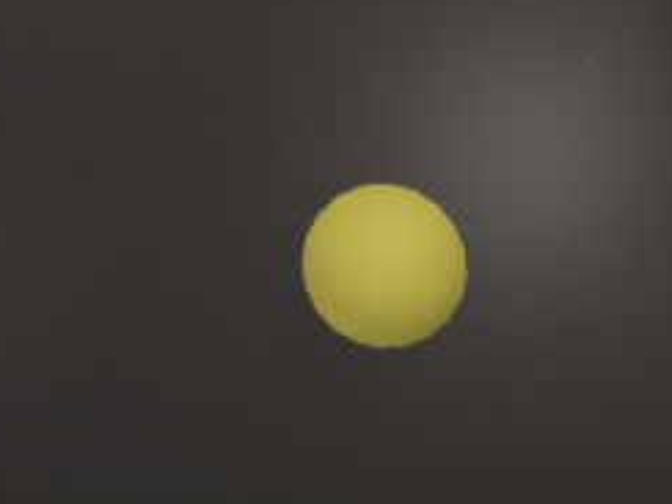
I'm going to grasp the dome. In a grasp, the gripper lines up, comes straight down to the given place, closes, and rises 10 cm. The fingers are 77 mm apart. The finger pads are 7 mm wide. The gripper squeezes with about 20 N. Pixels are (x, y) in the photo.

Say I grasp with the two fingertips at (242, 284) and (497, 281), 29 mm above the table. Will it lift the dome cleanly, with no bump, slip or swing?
No.
